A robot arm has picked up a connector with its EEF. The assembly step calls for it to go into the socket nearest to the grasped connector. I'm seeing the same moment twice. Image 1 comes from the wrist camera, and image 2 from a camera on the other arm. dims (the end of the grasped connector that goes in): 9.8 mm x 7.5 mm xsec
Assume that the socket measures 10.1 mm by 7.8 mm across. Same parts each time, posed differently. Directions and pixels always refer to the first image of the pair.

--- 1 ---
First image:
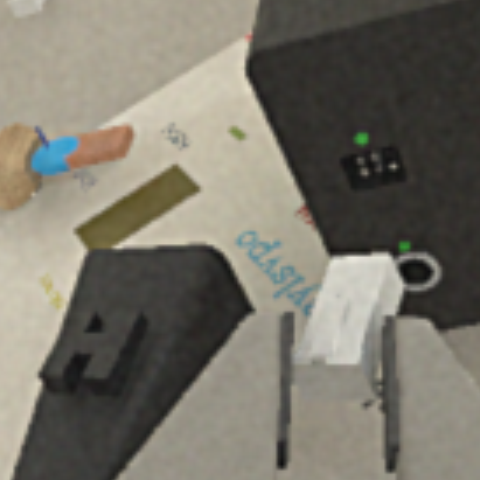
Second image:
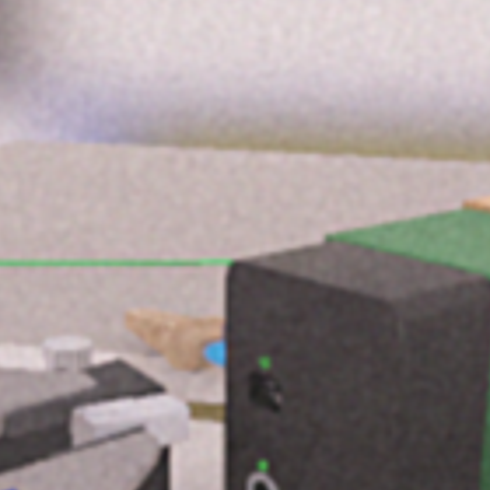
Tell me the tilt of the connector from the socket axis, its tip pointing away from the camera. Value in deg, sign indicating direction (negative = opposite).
-4
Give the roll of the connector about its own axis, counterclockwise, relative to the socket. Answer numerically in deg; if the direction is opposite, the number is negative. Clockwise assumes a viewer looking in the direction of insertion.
1
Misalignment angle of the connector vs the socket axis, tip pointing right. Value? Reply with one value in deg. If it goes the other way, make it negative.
11
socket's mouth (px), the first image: (374, 169)
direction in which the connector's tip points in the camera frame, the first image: [0.31, -0.68, 0.66]

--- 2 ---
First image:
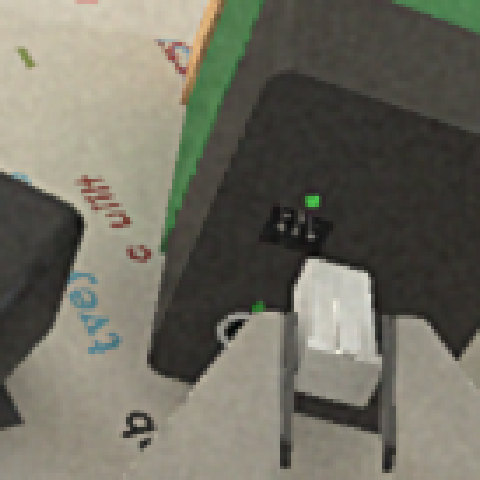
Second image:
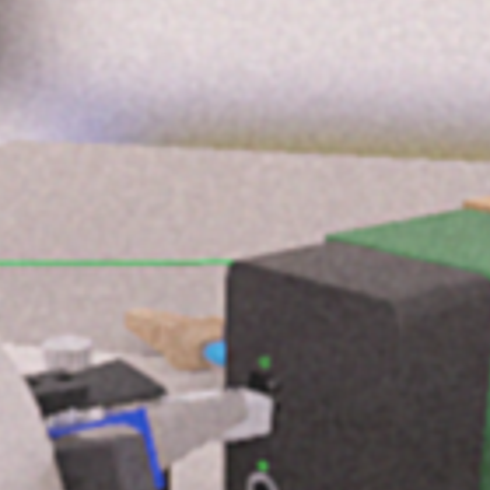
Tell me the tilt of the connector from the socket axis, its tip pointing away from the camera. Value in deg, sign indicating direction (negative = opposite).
6
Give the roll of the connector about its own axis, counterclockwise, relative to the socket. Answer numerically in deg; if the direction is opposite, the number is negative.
2
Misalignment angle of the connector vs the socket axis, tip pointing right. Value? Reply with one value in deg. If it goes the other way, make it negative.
-2
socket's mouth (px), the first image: (296, 231)
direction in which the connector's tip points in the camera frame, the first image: [0.02, -0.55, 0.83]

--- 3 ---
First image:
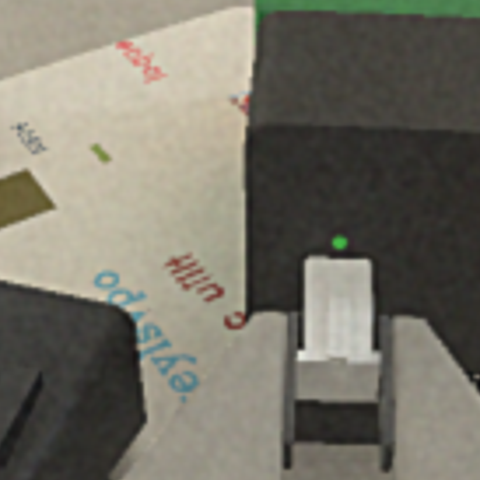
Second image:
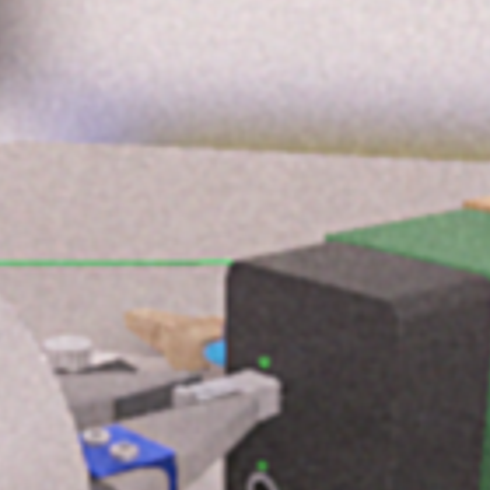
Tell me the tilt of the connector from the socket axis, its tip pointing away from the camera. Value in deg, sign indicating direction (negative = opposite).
0
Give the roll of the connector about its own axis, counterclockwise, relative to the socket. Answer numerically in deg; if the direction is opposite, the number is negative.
0
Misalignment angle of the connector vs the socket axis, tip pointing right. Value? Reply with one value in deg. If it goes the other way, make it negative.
0
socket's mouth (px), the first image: (337, 275)
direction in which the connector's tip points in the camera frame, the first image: [0.06, -0.64, 0.77]
